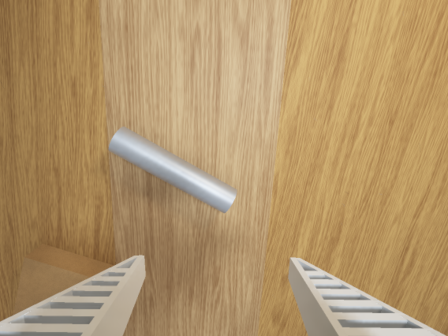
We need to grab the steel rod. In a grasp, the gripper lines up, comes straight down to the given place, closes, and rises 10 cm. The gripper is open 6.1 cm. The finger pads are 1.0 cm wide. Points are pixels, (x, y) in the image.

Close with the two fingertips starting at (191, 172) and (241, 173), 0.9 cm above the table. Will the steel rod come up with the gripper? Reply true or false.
false
